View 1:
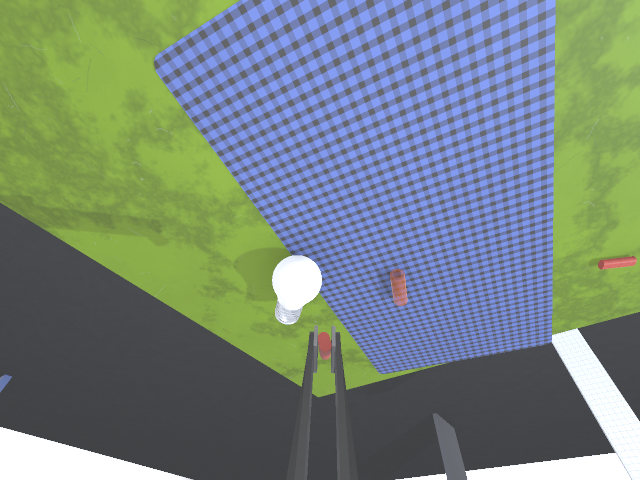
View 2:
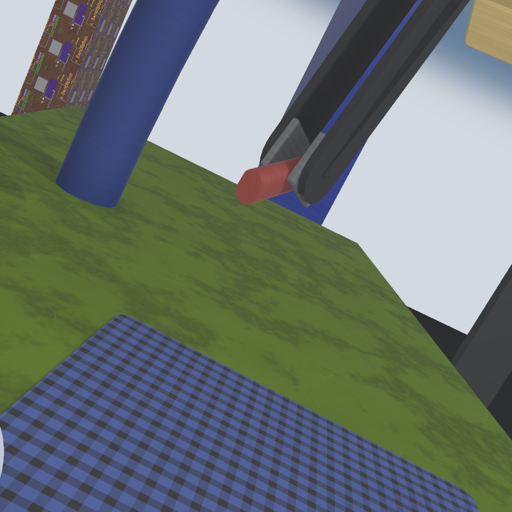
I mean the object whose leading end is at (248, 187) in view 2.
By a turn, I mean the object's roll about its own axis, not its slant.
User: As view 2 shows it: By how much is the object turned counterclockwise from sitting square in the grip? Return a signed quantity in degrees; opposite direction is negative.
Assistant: -15
